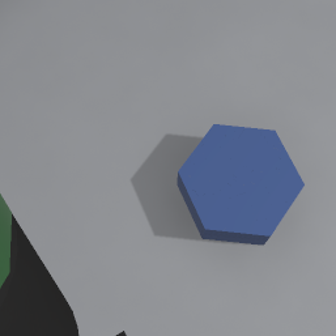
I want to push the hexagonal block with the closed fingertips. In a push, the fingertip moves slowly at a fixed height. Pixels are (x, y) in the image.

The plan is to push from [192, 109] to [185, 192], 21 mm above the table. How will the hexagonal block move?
It slides, and turns counterclockwise by about 20° (seen from above).
